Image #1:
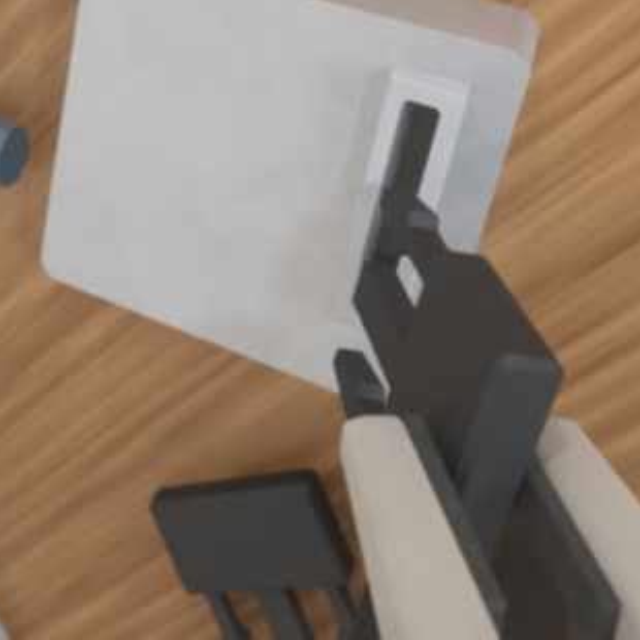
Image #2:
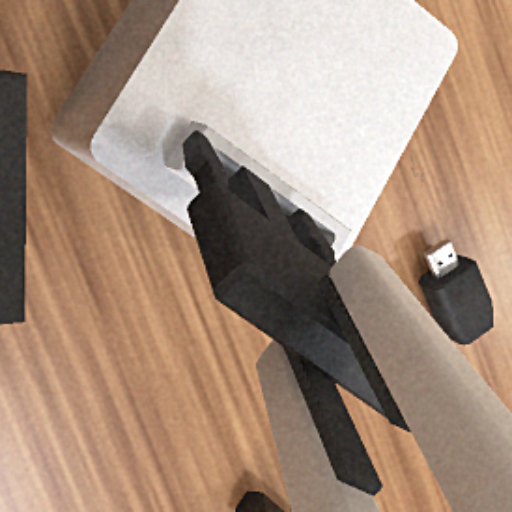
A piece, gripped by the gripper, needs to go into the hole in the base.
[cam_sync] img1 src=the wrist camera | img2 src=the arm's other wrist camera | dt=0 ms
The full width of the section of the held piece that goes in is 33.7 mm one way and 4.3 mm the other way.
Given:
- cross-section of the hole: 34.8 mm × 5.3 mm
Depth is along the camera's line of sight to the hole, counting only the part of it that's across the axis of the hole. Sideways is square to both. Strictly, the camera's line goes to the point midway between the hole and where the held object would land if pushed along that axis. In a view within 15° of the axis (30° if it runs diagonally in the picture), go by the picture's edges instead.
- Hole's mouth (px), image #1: (392, 213)
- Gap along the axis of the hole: 0.5 cm
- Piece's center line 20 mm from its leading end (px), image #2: (278, 245)
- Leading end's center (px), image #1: (371, 280)
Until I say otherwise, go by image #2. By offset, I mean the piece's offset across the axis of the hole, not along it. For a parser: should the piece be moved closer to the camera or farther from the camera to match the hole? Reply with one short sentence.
It should be moved farther from the camera.
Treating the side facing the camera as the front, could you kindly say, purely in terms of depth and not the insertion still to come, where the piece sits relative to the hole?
In front of it
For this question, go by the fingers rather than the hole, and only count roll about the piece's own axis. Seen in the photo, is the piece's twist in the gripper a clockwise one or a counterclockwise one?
It's a clockwise twist.
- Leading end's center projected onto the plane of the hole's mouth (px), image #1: (377, 267)
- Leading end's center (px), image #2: (247, 181)
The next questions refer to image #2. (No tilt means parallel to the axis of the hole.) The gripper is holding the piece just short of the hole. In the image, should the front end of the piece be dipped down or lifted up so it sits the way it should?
down
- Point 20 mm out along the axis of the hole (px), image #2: (333, 225)
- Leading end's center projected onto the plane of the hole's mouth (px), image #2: (235, 177)
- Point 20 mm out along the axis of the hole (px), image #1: (365, 272)
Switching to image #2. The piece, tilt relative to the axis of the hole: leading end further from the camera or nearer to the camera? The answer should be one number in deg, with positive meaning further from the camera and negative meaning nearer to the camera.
7
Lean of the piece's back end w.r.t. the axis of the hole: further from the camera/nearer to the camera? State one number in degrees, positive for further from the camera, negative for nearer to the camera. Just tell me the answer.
-7
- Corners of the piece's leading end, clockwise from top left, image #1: (384, 185), (413, 190), (359, 370), (331, 366)
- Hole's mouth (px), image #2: (268, 201)
